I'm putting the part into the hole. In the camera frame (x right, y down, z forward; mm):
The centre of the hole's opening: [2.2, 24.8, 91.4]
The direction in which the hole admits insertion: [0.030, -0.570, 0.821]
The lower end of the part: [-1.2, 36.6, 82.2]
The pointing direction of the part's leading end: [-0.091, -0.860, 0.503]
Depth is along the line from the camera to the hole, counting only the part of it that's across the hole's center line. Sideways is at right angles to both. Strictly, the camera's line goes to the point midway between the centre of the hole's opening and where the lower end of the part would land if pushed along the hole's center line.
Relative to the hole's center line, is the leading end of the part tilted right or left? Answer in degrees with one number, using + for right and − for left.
-7
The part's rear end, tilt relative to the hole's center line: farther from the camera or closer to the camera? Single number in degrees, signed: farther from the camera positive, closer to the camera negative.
+25
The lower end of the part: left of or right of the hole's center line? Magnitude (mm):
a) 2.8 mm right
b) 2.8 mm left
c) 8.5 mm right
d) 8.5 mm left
b
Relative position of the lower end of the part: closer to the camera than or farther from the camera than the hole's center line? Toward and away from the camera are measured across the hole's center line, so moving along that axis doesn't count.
Farther
